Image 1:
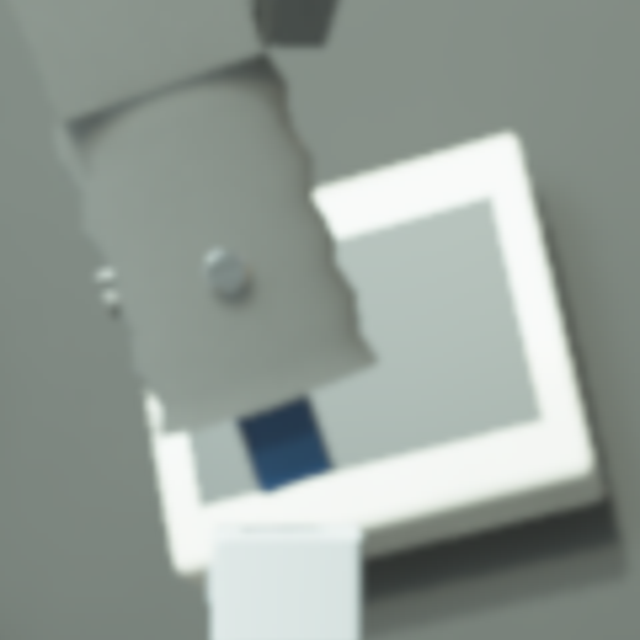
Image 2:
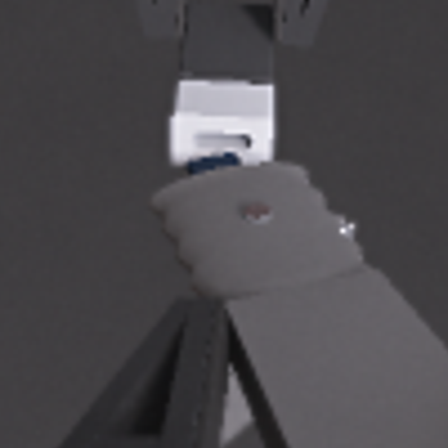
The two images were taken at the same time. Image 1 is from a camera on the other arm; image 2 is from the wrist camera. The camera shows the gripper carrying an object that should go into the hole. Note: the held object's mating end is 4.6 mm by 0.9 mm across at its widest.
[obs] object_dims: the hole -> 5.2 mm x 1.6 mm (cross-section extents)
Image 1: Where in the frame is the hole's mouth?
(285, 530)

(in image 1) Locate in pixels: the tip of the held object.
(299, 484)

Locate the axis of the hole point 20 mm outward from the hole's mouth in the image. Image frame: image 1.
(280, 178)

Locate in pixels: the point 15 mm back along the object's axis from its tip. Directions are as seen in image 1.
(212, 236)

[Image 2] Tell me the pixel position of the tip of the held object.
(210, 160)

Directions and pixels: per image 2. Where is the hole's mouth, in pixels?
(222, 141)

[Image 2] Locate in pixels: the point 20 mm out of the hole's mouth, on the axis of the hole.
(213, 274)

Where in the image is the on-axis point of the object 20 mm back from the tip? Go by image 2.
(287, 285)

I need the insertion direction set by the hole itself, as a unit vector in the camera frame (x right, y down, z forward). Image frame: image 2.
[0.00, -0.47, 0.88]

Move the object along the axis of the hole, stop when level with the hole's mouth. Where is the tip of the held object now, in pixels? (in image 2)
(212, 145)

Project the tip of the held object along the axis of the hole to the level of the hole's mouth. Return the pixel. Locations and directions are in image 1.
(299, 529)

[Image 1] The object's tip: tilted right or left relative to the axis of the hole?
right

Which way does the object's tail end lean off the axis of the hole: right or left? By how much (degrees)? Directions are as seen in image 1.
18 deg left

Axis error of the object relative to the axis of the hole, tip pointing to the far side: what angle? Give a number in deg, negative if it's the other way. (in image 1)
3

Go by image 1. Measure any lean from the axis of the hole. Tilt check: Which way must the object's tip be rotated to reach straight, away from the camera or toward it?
The tip must be rotated 3° toward the camera.

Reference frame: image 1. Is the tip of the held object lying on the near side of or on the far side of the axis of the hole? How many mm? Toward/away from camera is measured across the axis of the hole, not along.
0.4 mm to the far side
